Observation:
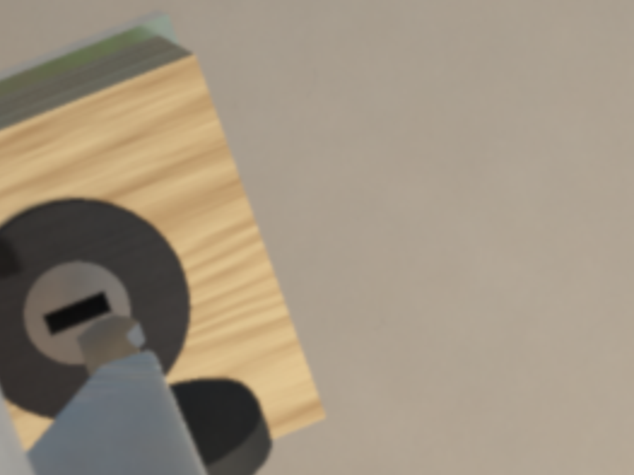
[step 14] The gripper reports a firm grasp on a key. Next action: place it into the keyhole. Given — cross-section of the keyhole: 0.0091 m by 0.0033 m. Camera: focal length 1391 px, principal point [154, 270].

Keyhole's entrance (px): [77, 313]
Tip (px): [108, 327]
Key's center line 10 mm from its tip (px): [119, 353]
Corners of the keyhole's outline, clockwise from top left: [41, 315], [104, 290], [112, 311], [50, 336]
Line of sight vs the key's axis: 20.3 deg
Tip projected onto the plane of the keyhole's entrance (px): [98, 301]
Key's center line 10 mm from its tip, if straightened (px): [116, 350]

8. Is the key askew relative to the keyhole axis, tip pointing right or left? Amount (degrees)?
Left, 0.9 deg

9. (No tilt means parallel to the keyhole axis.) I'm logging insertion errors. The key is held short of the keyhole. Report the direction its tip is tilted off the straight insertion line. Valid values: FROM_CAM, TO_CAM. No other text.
TO_CAM

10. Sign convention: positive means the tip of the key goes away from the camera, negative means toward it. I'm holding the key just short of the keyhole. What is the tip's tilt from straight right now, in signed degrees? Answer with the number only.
-3.0

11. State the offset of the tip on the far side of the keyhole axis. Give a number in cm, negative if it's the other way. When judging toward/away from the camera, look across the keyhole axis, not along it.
-0.06

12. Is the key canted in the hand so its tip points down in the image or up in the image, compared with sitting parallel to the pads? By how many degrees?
Up, 2.9 deg
